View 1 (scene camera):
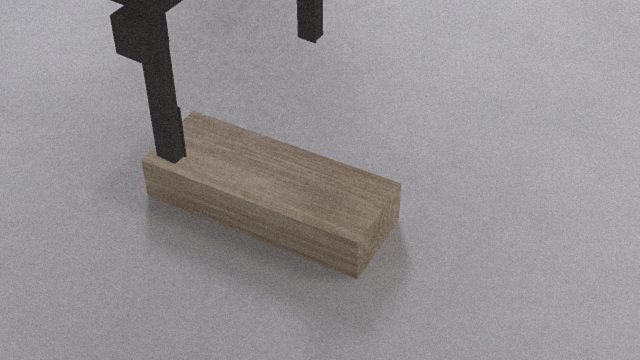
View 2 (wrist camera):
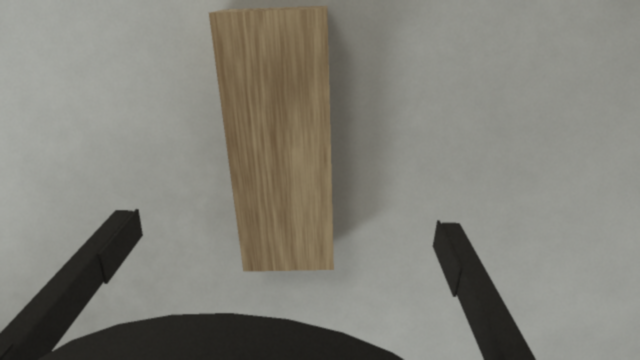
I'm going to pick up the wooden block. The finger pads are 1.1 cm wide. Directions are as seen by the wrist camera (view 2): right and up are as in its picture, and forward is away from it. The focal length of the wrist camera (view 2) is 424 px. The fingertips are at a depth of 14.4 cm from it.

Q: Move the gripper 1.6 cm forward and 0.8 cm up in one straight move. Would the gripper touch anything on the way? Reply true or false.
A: false

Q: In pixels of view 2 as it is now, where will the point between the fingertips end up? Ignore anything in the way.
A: [291, 203]

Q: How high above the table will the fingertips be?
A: 5.9 cm
